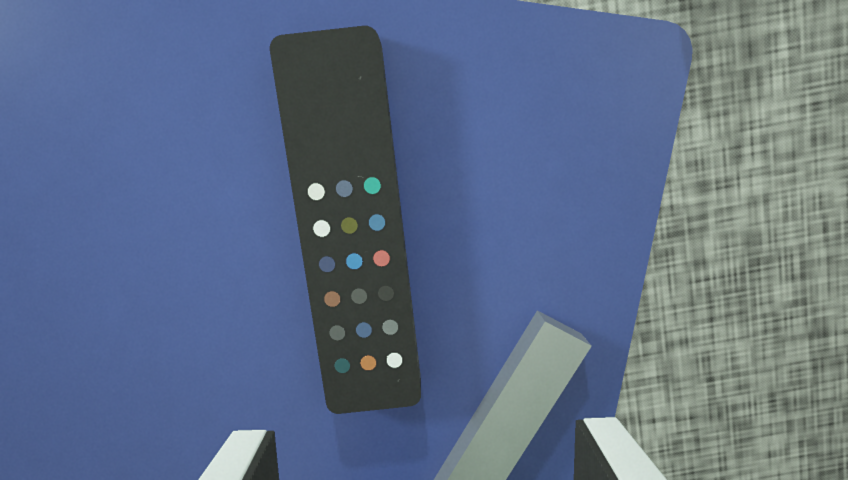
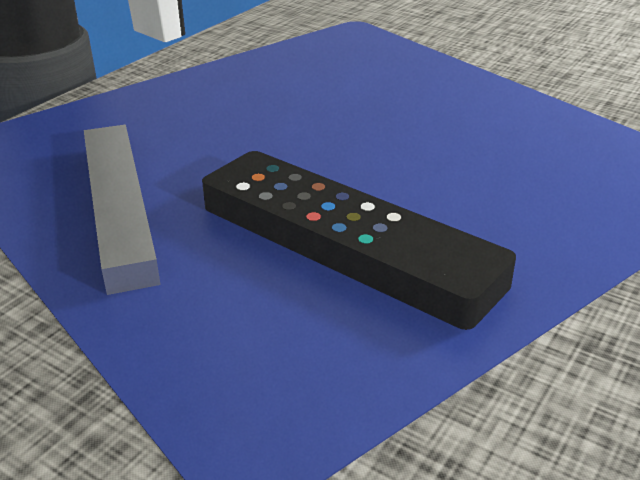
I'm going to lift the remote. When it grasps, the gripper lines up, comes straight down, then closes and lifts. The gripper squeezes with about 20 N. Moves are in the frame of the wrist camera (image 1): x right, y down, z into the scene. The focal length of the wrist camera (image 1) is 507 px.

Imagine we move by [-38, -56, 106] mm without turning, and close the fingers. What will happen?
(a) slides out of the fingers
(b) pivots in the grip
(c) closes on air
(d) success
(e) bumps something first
d

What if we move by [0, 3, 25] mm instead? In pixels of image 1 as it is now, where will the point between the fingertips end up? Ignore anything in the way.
[426, 434]

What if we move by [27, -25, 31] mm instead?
[511, 337]

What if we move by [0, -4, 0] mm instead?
[426, 444]

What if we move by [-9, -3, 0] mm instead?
[391, 448]
